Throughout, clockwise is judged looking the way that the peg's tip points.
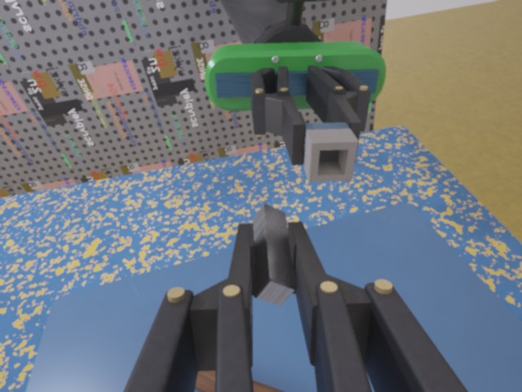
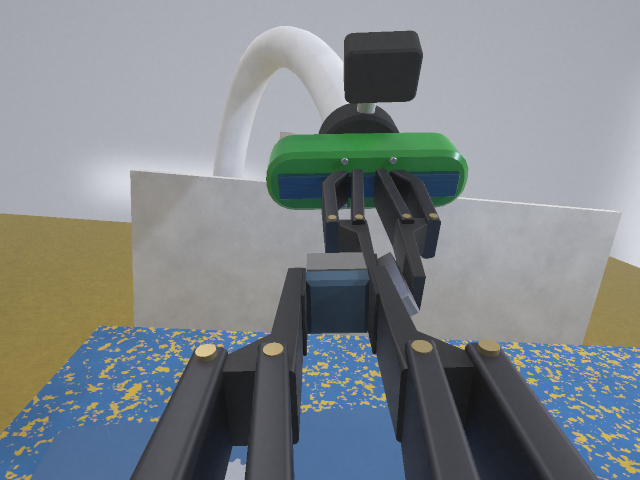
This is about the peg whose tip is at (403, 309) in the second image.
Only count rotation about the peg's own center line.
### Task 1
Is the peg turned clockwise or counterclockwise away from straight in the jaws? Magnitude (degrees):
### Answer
30° clockwise
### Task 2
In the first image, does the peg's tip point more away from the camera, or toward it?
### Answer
Away
